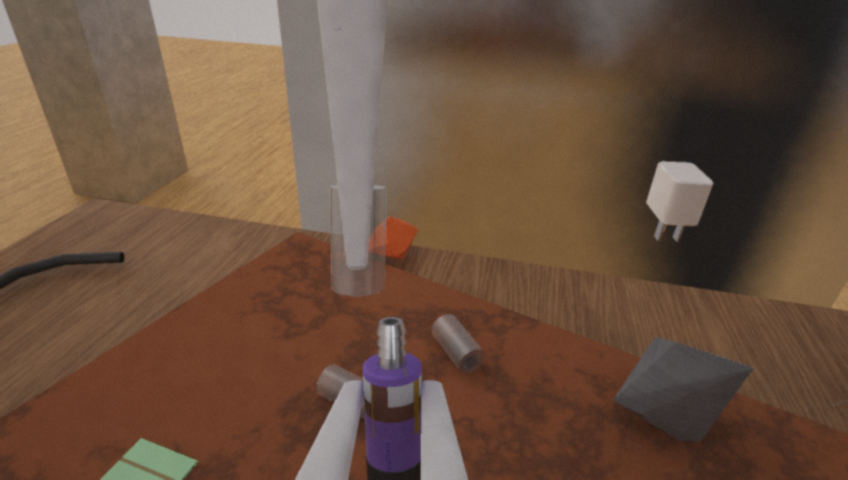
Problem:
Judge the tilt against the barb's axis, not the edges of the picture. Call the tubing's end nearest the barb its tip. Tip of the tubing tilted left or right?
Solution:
Left
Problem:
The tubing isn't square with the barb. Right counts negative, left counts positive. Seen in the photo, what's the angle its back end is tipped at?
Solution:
-2°
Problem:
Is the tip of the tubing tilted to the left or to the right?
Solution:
The tip is tilted to the left.
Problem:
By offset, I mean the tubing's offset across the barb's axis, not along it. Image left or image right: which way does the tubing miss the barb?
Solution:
Image left
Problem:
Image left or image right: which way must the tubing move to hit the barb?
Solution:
Image right
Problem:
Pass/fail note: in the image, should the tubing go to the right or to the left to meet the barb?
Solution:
To the right
